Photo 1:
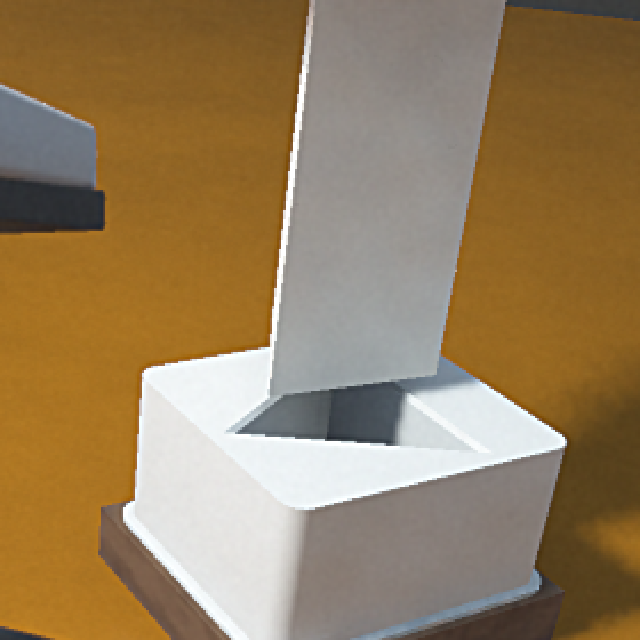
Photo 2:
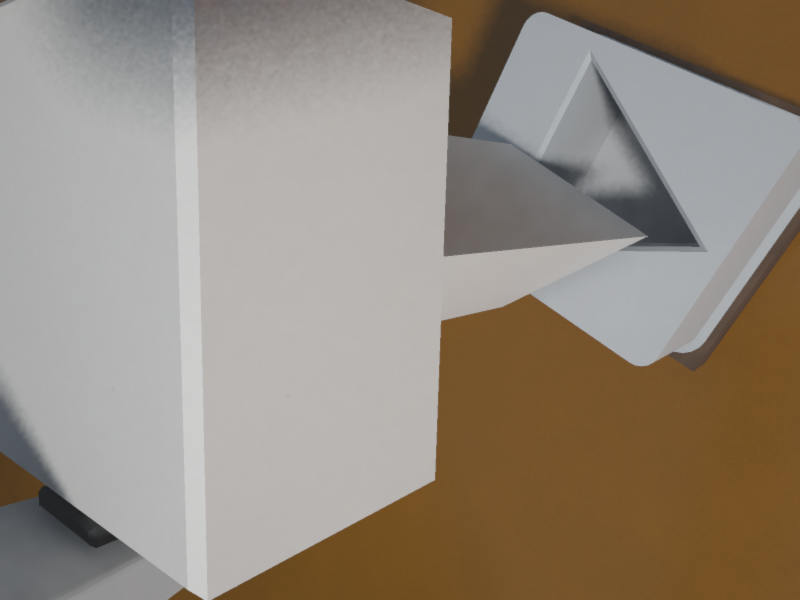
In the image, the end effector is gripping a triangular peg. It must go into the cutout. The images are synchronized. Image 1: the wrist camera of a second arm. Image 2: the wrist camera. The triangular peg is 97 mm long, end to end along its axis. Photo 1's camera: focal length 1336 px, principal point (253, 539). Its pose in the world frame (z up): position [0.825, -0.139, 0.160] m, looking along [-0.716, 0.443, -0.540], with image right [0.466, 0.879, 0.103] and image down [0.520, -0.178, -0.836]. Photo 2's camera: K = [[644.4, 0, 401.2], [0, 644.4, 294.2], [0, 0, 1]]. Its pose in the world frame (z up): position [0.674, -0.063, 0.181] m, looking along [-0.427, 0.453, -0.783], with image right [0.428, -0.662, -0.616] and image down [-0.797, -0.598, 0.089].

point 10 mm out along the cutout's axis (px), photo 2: (566, 182)
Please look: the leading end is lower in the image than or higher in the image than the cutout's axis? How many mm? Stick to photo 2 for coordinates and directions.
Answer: lower, 9.3 mm
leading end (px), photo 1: (325, 363)
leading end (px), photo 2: (549, 229)
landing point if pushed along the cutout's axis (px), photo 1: (323, 378)
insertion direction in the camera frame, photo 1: [-0.10, 0.84, 0.54]
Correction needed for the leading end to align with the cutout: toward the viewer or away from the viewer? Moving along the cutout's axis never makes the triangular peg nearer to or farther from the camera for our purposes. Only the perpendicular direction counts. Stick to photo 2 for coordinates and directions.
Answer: toward
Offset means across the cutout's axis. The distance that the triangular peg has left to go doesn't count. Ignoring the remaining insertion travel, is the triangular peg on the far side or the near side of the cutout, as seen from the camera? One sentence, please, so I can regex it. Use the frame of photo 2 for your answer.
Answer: It is on the far side.
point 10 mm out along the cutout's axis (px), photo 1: (360, 354)
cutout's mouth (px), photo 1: (352, 406)
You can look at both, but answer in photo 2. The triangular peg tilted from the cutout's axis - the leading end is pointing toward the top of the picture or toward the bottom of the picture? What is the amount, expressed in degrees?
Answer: up, 1 deg
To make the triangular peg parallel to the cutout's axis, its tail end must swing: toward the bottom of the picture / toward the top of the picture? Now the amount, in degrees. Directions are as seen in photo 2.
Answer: up, 1 deg
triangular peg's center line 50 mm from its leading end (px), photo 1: (365, 77)
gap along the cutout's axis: 3.1 mm
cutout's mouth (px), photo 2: (587, 184)
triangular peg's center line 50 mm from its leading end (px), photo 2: (389, 239)
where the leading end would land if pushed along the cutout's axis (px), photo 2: (555, 229)
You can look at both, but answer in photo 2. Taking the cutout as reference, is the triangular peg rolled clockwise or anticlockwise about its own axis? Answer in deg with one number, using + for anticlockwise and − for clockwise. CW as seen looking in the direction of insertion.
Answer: 26
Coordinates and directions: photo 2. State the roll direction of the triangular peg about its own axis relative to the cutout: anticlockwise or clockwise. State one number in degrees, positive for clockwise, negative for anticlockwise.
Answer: -26
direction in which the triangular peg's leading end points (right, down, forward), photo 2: [0.64, -0.10, 0.76]
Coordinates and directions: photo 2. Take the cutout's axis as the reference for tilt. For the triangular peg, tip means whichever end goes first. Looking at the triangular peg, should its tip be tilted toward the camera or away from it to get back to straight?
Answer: away
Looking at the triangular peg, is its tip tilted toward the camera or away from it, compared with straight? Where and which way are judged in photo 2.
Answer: toward
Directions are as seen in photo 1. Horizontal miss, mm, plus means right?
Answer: -5.8 mm
